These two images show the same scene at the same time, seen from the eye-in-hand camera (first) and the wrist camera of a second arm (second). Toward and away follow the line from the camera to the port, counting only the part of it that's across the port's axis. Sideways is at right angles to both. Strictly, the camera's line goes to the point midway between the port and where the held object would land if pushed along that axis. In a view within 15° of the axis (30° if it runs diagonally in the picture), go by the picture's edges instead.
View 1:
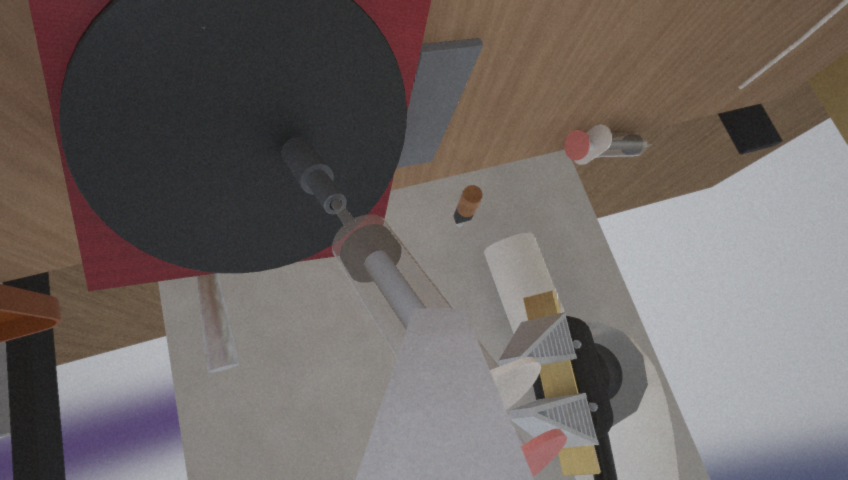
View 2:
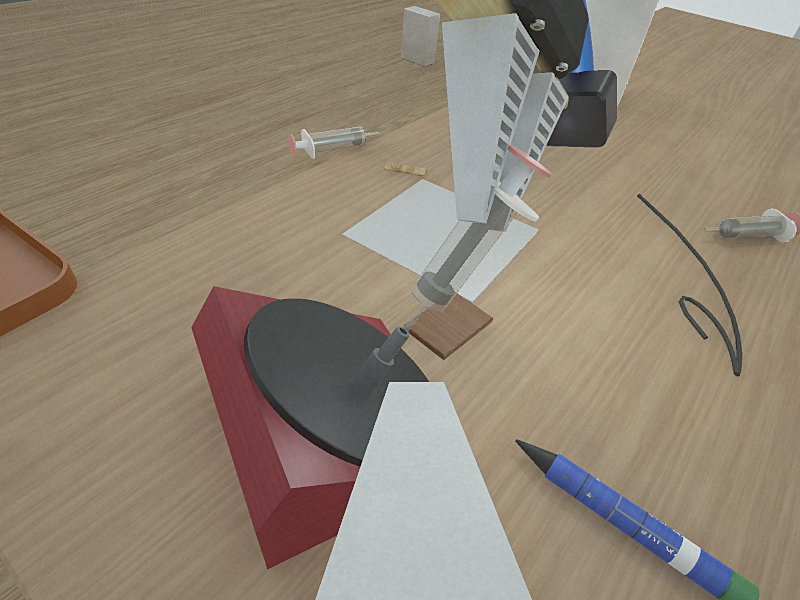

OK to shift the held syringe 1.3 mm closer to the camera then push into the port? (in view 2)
No. Tilt the held syringe's back end 4 deg farther from the camera, pivoting on its tip. Then make that move, and slide it straight in.
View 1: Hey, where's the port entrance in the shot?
(335, 204)
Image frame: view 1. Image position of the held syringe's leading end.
(335, 203)
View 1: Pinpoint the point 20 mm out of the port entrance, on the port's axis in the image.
(362, 240)
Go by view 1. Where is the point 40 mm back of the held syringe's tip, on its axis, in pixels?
(396, 290)
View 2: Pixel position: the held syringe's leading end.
(405, 329)
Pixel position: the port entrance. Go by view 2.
(403, 331)
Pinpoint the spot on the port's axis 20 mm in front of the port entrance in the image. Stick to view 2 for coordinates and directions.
(428, 298)
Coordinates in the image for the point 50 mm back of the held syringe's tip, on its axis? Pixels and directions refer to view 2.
(468, 242)
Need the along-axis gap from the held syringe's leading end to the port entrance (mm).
1.0 mm
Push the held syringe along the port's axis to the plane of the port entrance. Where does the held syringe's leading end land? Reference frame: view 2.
(404, 330)
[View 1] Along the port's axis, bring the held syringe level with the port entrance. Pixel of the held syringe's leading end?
(334, 201)
